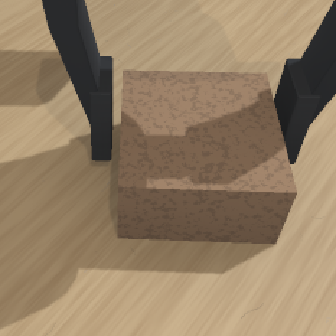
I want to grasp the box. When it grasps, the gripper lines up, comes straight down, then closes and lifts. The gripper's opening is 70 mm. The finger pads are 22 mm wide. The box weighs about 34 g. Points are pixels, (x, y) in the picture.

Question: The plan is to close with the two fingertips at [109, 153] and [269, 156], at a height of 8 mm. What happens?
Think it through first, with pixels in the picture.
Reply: Way in: clear.
The fingers overlap it by 24 mm from their tips.
Width at the pads: 62 mm
Once gripped, the pads press on it head-on.
Weight: about 34 g
Center of mass: [195, 152], 7 mm horizontally from the middle of where it's gripped
The pads can hold that.
Answer: It's held firmly, and lifts cleanly.
